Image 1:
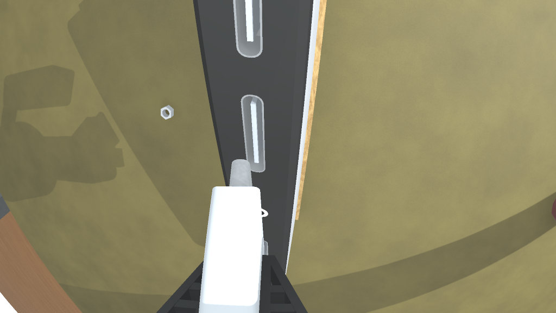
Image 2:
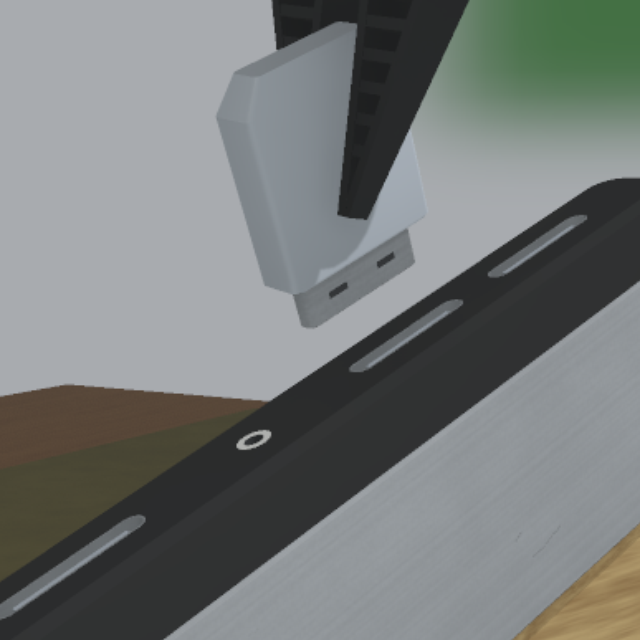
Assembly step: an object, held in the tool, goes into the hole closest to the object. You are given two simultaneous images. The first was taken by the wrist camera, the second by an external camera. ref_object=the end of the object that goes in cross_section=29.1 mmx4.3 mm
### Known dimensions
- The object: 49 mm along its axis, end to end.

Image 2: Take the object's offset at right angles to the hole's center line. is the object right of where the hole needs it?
no
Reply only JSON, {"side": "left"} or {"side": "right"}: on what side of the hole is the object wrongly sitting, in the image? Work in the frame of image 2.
{"side": "left"}
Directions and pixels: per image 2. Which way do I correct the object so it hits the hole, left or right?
right
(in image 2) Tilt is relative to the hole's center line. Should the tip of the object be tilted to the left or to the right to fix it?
The tip should be tilted to the right.
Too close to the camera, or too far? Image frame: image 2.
Too close.
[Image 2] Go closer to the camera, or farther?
Farther.
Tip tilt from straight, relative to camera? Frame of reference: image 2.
8° away from the camera.
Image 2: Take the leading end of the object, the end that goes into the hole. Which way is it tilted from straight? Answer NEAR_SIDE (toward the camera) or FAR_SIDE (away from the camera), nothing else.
FAR_SIDE
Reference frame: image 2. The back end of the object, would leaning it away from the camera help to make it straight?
Yes
